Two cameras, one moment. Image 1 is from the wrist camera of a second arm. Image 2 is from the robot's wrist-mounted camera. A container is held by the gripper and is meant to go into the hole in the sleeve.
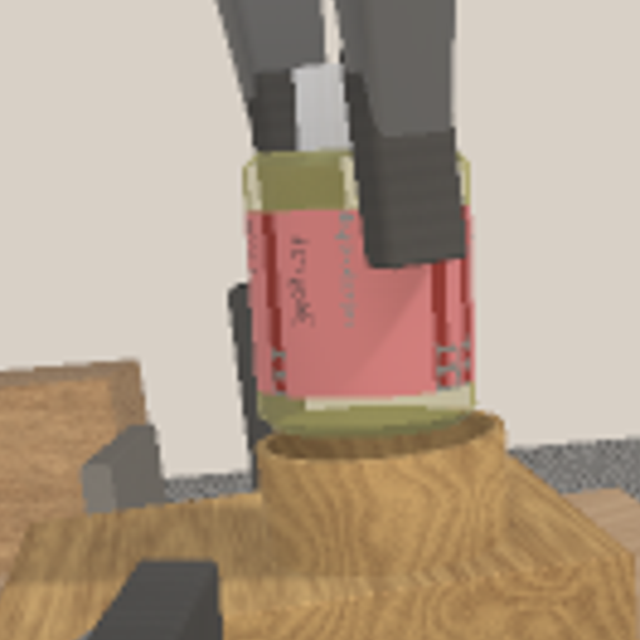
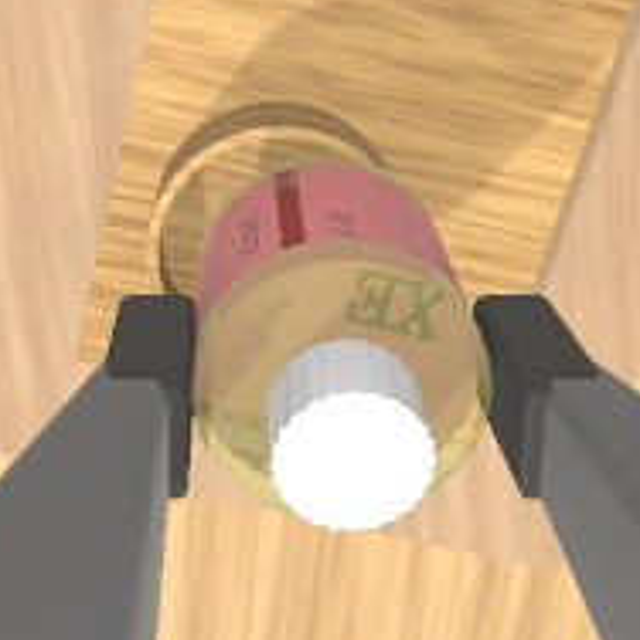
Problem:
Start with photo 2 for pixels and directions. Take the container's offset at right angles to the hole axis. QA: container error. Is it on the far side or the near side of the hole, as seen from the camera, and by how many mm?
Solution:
Far side, 1.4 mm

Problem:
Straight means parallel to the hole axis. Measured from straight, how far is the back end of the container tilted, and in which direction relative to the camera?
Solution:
4°, away from the camera

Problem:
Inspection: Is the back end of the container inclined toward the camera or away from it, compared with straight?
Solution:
The back end is inclined 4° away from the camera.

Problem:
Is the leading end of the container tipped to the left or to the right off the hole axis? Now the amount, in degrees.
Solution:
Right, 1 degree

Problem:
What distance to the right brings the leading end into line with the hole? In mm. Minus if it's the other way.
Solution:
-5.6

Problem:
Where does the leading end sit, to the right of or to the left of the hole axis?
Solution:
Right
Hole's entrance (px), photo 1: (380, 433)
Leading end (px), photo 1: (368, 420)
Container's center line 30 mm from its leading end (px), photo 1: (359, 227)
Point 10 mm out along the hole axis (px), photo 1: (373, 369)
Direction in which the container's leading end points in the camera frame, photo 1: [0.03, 0.97, 0.25]
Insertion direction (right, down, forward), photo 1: [0.09, 0.96, 0.28]
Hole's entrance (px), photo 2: (279, 256)
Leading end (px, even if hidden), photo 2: (319, 262)
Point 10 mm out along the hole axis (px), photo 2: (282, 280)
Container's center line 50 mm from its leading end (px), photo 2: (350, 447)
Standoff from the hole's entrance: 1.1 mm
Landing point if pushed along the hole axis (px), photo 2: (318, 259)
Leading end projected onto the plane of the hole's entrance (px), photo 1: (369, 427)

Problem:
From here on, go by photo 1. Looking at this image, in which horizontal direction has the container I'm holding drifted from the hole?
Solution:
To the left.
